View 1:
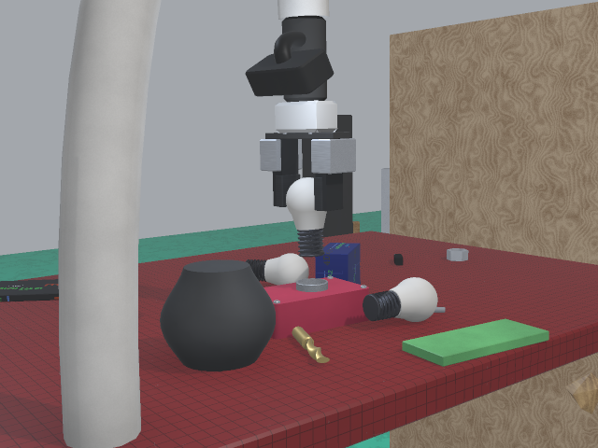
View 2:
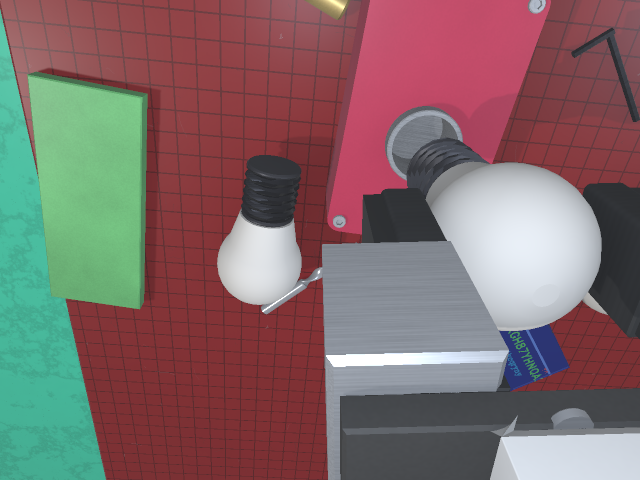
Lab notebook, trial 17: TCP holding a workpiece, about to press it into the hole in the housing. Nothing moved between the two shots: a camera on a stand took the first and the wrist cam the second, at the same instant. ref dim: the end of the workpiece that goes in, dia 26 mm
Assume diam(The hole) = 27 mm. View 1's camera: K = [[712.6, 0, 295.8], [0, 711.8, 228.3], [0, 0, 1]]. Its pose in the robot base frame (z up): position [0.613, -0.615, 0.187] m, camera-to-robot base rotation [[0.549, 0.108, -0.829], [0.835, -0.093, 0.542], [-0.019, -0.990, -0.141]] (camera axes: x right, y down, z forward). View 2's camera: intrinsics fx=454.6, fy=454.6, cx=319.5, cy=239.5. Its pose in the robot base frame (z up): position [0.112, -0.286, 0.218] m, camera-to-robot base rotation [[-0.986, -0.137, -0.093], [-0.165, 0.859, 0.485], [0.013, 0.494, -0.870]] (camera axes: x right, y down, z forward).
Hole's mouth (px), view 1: [311, 281]
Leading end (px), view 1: [311, 255]
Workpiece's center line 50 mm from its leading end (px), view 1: [308, 203]
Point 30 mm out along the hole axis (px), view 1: [311, 251]
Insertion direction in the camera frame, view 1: [0.02, 0.99, 0.14]
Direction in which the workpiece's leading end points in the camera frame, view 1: [0.06, 0.99, 0.10]
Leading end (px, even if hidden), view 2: [440, 171]
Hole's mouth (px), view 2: [425, 148]
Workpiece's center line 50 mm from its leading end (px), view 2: [498, 239]
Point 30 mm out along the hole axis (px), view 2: [443, 175]
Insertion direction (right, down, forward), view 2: [-0.01, -0.49, 0.87]
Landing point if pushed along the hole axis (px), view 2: [425, 148]
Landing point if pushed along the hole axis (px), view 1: [312, 281]
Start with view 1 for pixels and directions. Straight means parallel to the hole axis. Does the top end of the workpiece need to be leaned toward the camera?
Yes
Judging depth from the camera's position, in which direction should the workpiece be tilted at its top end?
Toward the camera's position
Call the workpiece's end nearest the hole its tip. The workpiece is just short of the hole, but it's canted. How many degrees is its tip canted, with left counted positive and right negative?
-3°
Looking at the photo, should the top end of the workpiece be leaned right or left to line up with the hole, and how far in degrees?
Right, 3°
